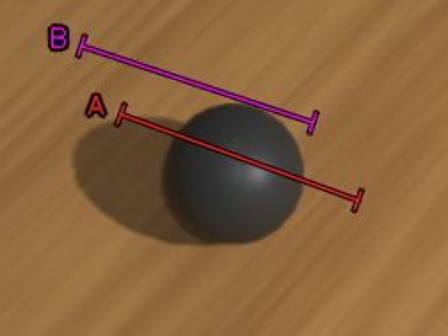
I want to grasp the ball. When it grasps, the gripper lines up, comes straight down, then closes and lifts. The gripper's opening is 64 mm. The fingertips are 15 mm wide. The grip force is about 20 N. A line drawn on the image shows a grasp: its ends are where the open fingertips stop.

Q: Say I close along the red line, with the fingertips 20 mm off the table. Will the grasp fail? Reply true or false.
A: false
